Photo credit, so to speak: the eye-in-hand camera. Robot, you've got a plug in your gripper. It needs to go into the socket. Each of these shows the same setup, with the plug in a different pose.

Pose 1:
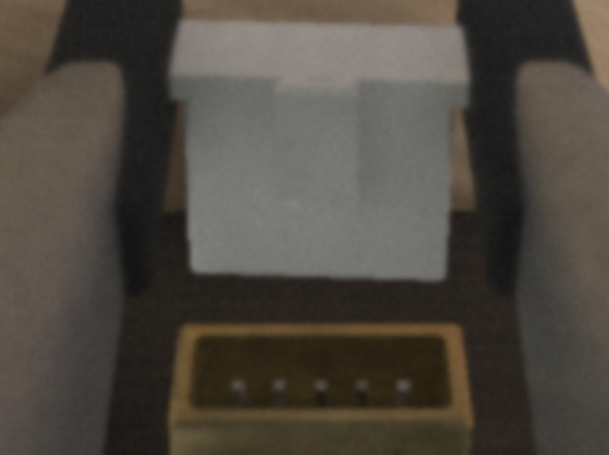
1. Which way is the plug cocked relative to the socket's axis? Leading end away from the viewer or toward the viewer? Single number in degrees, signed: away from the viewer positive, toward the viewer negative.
-3

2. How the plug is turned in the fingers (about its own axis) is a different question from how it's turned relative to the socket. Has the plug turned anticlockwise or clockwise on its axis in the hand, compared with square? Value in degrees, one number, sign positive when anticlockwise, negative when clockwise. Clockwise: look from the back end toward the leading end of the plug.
-2
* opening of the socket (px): [320, 370]

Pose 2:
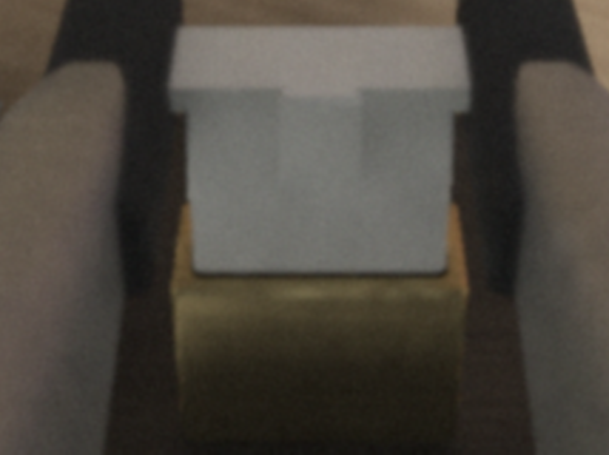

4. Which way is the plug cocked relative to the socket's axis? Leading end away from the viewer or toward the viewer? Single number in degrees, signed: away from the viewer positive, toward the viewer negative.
0

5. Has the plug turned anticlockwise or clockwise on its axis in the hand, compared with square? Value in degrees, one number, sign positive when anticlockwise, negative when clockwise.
0
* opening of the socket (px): [319, 244]

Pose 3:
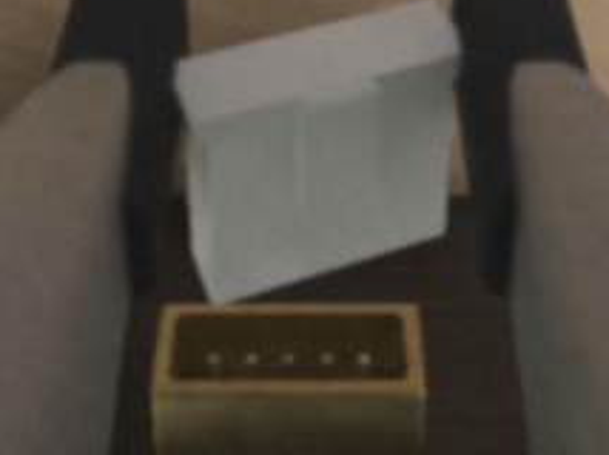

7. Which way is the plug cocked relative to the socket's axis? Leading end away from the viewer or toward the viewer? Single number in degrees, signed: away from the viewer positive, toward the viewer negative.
0

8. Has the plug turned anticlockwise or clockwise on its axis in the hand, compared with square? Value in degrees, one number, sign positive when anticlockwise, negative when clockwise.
+21
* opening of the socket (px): [288, 346]

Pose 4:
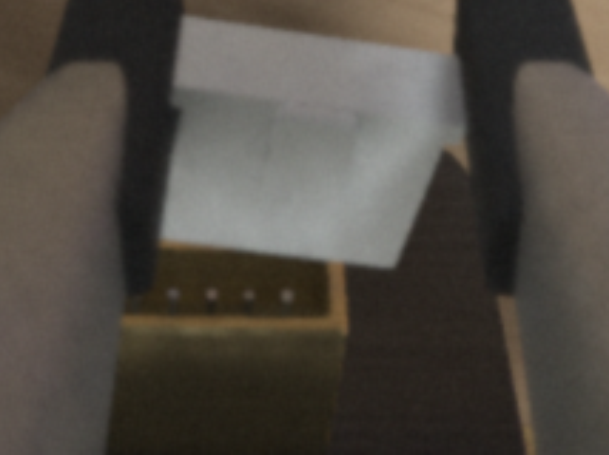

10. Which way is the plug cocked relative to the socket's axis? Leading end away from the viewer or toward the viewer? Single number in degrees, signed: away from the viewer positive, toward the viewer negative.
+4

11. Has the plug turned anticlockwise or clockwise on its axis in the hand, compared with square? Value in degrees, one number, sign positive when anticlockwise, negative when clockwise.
-1
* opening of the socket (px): [212, 282]

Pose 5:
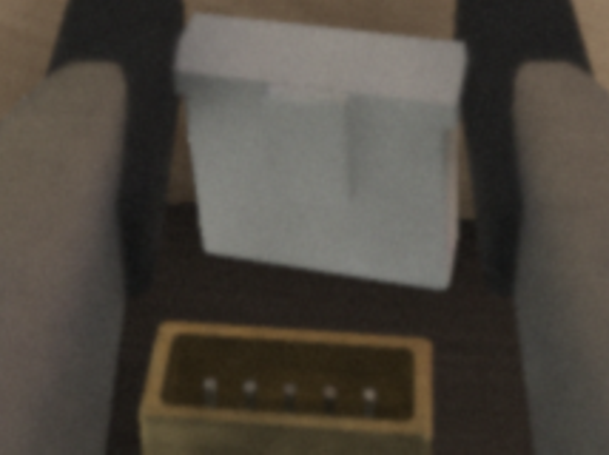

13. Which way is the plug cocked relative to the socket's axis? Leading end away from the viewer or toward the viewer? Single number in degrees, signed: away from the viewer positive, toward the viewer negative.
0

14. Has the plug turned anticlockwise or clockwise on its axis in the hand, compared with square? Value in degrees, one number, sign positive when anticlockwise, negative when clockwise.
-13
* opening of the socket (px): [289, 375]

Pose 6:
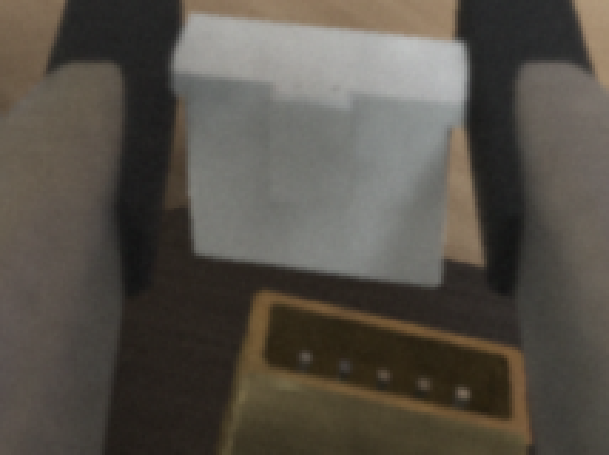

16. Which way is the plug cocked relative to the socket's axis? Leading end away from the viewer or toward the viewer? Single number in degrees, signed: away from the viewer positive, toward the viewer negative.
+9

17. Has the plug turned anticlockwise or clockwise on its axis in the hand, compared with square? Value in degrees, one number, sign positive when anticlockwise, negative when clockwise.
-9
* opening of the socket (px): [389, 359]

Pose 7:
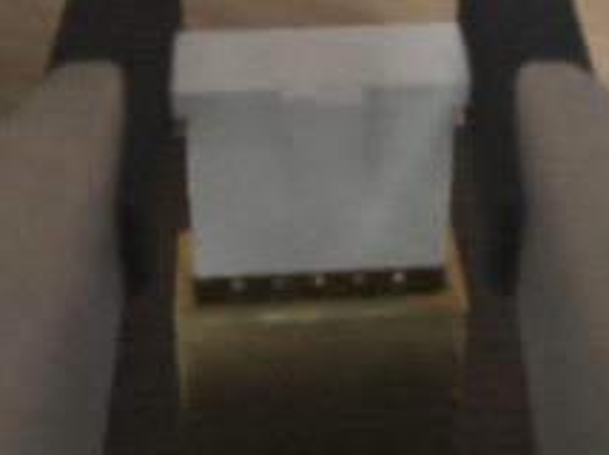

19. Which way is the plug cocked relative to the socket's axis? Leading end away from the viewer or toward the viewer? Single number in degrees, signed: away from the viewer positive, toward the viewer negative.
0

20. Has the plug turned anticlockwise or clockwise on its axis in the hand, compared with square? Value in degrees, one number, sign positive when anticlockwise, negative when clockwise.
+4
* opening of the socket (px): [318, 265]

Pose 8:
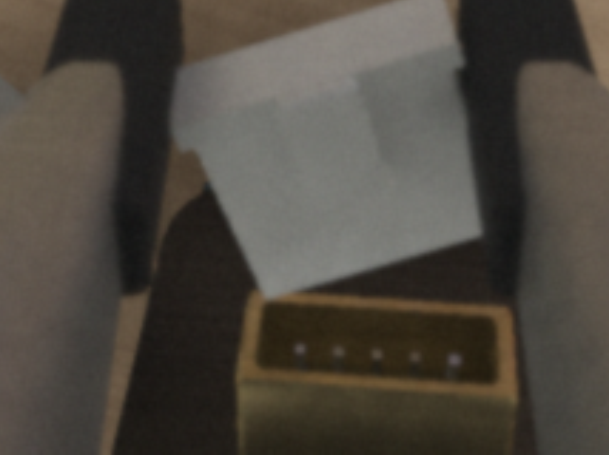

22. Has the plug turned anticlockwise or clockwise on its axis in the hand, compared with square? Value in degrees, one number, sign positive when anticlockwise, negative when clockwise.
+5
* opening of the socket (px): [377, 341]
